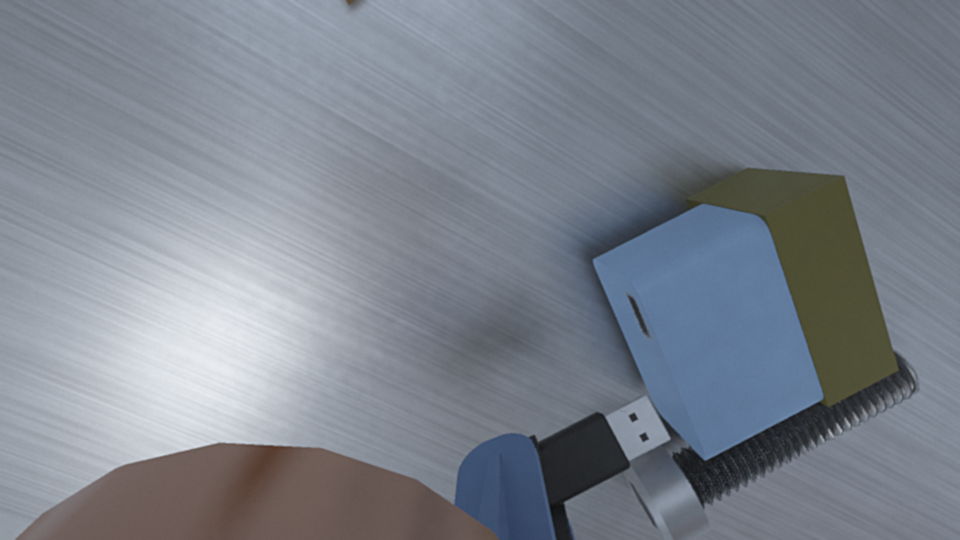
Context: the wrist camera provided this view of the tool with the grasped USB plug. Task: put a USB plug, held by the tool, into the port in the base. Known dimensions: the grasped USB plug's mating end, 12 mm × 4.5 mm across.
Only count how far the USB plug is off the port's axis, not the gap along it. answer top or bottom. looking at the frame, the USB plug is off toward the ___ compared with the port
bottom
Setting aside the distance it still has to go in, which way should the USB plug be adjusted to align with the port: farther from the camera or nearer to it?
Farther
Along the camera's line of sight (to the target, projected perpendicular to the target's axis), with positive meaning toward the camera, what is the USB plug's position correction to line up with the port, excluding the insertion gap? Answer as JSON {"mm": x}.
{"mm": -4.7}
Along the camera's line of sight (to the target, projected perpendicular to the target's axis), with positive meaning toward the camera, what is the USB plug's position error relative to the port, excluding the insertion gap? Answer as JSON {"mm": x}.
{"mm": 4.7}
